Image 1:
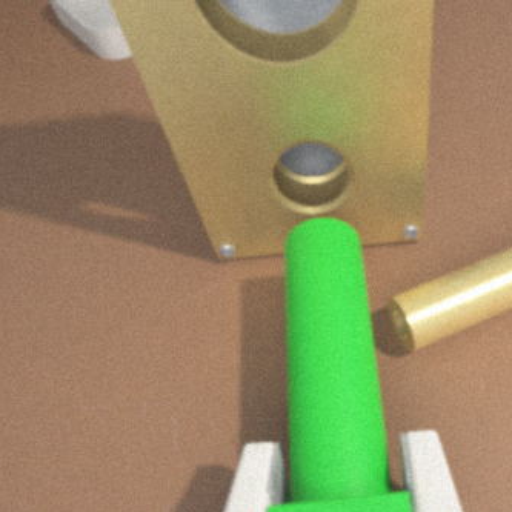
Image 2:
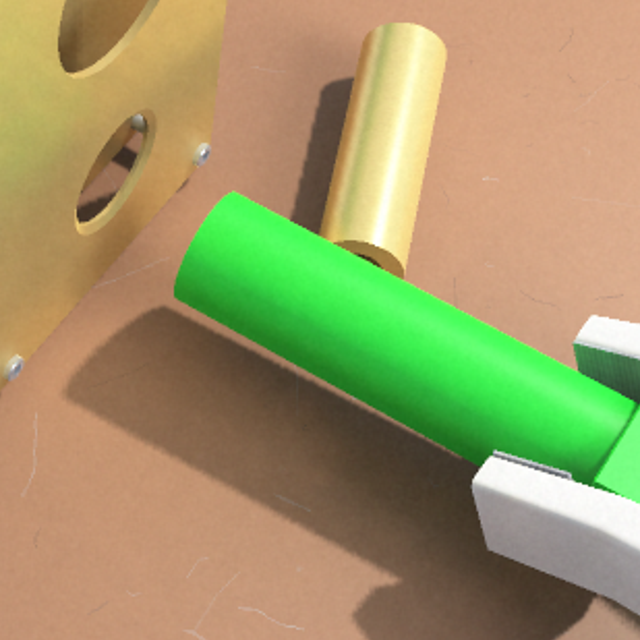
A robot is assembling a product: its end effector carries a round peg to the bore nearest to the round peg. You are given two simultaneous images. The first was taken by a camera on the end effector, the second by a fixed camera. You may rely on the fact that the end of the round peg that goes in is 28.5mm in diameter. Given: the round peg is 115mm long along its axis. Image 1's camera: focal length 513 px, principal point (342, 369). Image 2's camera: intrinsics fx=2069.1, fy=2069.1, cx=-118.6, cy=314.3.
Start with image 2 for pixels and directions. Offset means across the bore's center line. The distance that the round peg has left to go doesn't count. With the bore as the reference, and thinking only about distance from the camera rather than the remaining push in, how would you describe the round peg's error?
Further from the camera than the target
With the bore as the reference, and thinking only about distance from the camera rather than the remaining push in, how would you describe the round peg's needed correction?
Closer to the camera
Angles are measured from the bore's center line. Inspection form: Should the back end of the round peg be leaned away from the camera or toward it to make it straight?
The back end should be leaned 3° toward the camera.
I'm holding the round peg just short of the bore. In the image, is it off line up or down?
down
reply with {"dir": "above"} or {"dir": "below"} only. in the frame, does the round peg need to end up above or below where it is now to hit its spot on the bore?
{"dir": "above"}
